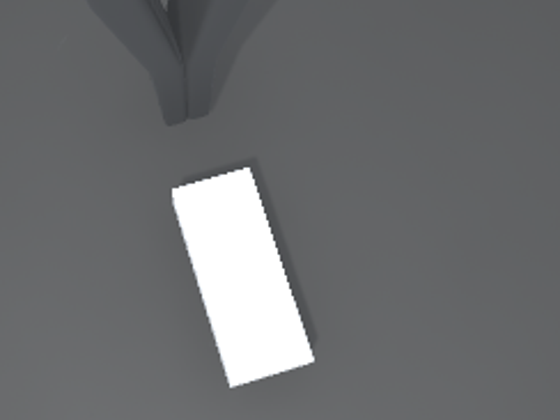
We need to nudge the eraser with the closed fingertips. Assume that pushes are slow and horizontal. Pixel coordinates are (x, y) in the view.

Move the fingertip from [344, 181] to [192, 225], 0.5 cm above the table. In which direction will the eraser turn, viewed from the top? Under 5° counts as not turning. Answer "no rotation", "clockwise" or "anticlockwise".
anticlockwise
